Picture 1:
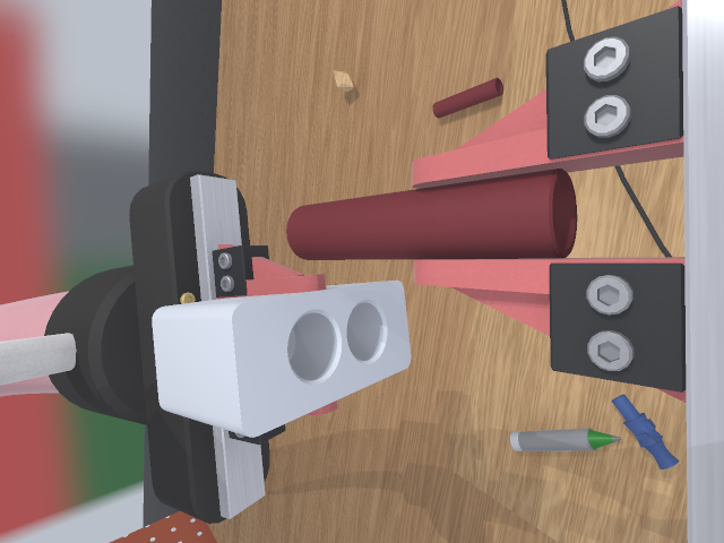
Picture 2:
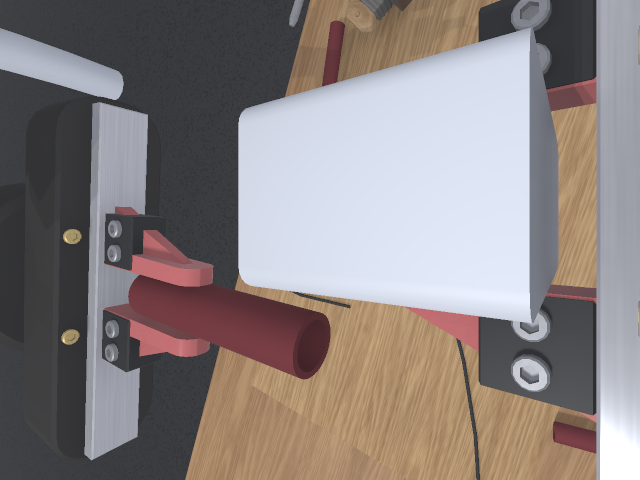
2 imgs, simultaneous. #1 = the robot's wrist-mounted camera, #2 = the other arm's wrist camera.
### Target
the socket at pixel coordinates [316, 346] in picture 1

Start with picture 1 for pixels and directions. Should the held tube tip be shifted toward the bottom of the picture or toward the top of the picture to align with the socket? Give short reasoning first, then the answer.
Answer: Tip at (308, 232), socket at (316, 346)
Gap along the axis ≈ 2.5 mm
Pushed straight in, it lands at (302, 233)
Its miss has a component of 113.1 px toward the top of the picture
Scale that way ≈ 3.54 px/mm
Offset = 113.1 / 3.54 = 31.9 mm
=> Down
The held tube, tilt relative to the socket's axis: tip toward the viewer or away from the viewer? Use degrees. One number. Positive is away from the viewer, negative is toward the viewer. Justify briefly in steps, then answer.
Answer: If it were straight, the held tube would be seen about 43° from end-on
It's seen about 41° from end-on
Its back end leans 43 - 41 = 2° toward the viewer, so its tip points away from the viewer
=> 2
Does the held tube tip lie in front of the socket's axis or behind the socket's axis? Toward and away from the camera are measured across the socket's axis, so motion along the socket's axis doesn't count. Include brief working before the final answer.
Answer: Picture 1: tip at (308, 232), socket at (316, 346)
Picture 2: tip at (313, 345), socket at (324, 207)
Let g be the gap along the axis, d the offset away from picture 1's camera, and s the offset downward in picture 1
s ≈ -32.0 mm
In picture 1 it looks -4.8 mm out along the axis: 0.69 g + 0.71 d + 0.14 s = -4.8
In picture 2 it looks 3.9 mm out along the axis: 0.82 g - 0.57 d - 0.01 s = 3.9
Solving: g = 2.4 mm, d = -2.8 mm
=> In front
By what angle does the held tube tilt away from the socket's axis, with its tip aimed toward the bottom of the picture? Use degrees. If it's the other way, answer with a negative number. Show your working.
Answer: Tip at (308, 232)
50 mm back along its center line: (474, 220)
If it were straight, that would be at (477, 198)
The difference has a component of 22.9 px toward the bottom of the picture
At about 4.98 px/mm, that's 22.9 / 4.98 = 4.6 mm
Its back end leans asin(4.6 / 50) = 5° that way, so its tip points toward the top of the picture
=> -5
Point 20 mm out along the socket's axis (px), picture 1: (371, 349)
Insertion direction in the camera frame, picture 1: [-0.76, 0.10, 0.64]
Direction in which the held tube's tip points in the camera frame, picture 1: [-0.75, 0.01, 0.67]
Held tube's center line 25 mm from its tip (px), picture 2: (237, 320)
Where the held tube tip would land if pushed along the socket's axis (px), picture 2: (321, 347)
